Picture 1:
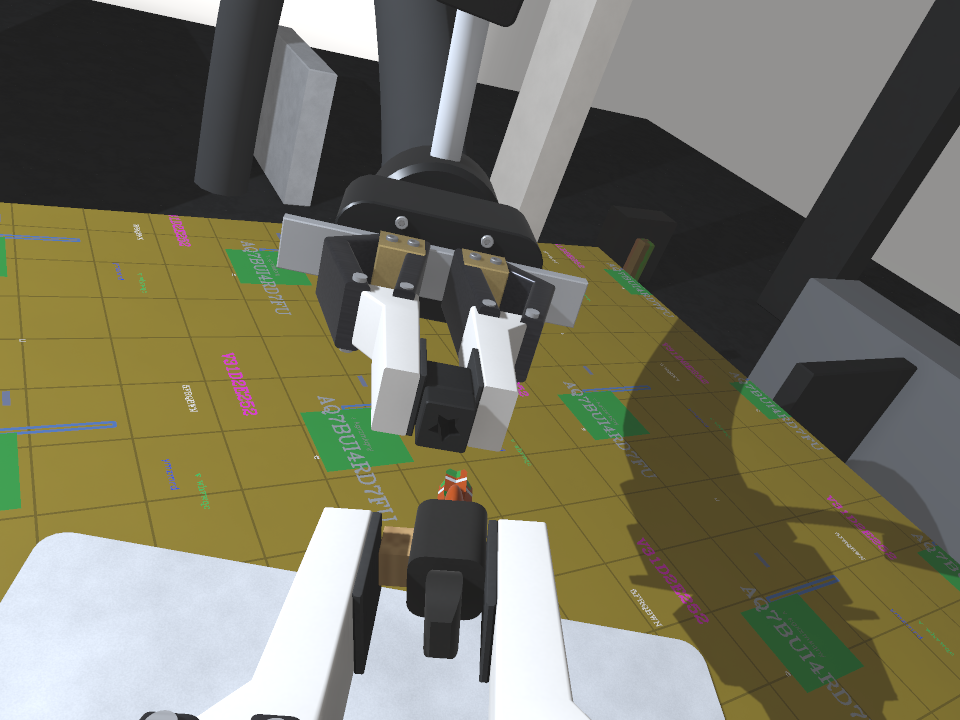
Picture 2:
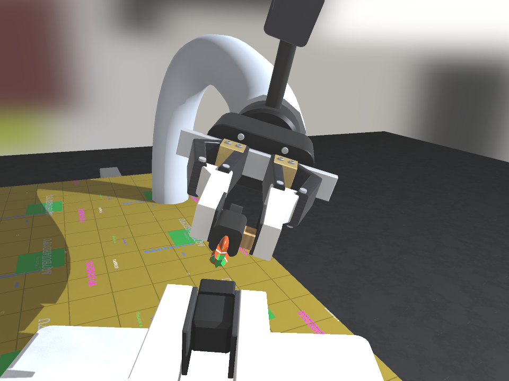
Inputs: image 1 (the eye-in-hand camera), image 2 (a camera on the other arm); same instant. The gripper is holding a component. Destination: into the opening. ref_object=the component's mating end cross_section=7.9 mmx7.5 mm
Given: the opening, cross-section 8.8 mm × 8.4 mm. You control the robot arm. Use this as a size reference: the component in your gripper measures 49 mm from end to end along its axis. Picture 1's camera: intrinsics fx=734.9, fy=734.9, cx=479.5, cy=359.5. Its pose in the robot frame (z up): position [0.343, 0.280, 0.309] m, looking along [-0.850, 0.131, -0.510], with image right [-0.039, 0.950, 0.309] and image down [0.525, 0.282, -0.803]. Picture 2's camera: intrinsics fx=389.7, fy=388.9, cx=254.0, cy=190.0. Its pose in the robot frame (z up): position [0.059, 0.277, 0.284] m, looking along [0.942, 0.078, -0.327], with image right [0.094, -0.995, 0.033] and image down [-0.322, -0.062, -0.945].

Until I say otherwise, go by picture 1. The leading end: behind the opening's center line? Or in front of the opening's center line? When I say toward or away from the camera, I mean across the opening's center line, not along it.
behind

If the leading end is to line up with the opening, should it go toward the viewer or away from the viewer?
toward

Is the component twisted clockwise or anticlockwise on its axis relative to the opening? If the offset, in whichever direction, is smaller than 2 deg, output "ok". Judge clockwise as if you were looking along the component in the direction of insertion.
anticlockwise

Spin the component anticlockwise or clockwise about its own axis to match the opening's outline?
clockwise

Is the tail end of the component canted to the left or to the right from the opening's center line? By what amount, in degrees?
6.2 deg left

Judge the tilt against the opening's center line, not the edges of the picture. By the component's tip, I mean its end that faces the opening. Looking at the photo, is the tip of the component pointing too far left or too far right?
It's pointing too far right.

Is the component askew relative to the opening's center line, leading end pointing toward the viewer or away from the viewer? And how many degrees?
1.0 deg away

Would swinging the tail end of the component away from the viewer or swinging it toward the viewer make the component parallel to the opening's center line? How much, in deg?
1.0 deg away

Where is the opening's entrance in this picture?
(445, 428)

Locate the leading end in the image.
(456, 476)

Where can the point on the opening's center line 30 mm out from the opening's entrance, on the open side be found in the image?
(450, 501)

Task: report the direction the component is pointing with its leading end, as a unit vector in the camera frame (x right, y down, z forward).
[0.03, -0.45, 0.89]

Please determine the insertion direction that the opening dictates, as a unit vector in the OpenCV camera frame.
[-0.08, -0.46, 0.88]

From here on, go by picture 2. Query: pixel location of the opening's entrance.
(217, 293)

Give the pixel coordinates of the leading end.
(217, 263)

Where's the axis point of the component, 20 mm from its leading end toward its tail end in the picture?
(225, 240)

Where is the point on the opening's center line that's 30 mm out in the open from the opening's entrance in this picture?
(223, 251)

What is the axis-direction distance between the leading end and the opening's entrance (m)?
0.0203

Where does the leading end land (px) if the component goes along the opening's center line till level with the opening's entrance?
(212, 293)

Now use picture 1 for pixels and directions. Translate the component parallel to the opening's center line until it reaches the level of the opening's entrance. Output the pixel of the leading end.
(453, 429)

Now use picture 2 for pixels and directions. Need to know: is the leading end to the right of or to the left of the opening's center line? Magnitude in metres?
0.0020 m left

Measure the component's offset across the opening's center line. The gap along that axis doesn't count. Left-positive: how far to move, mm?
-2.0 mm
